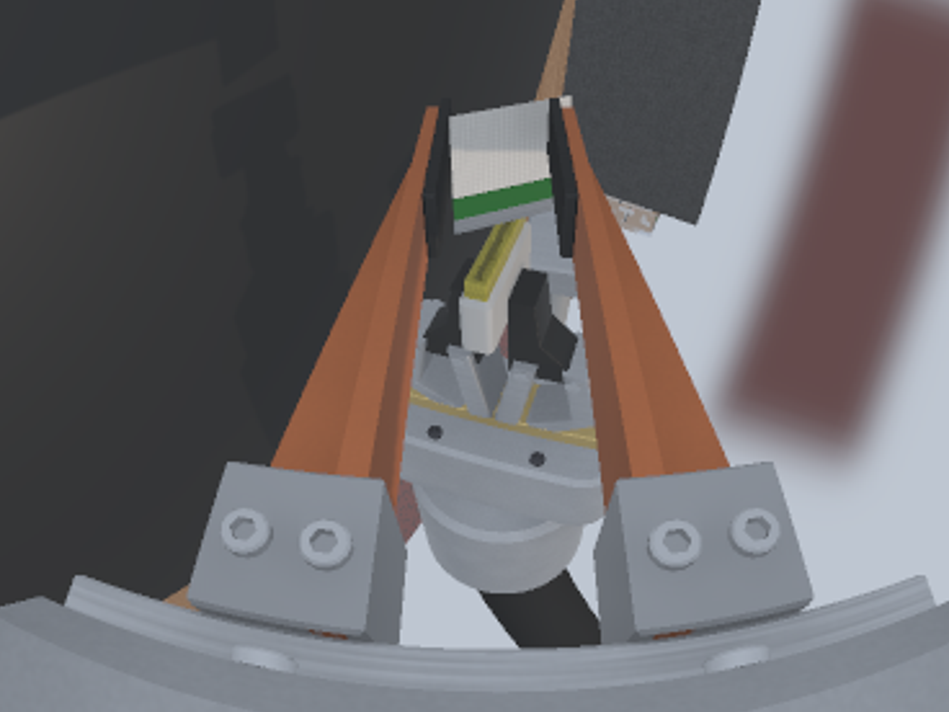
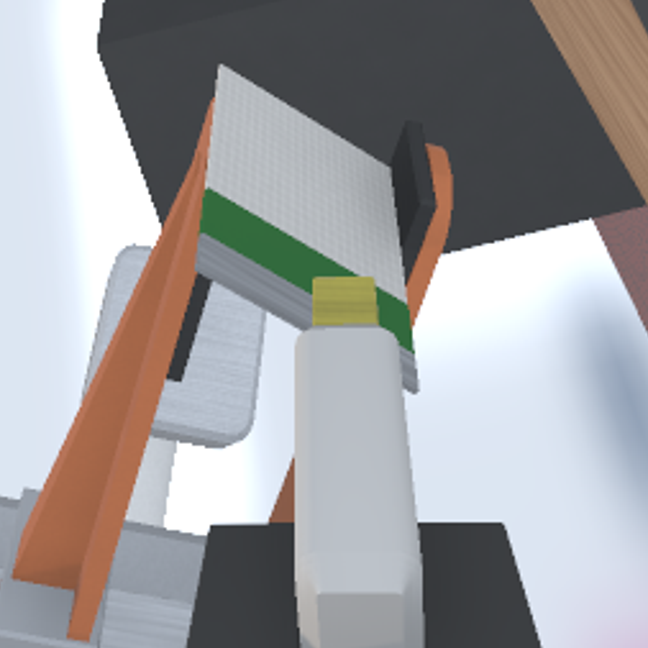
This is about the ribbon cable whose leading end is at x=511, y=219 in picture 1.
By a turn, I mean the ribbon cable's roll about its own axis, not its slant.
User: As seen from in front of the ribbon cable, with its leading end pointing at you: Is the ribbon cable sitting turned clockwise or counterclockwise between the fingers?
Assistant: Clockwise

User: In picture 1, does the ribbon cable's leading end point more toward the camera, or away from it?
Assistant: Away
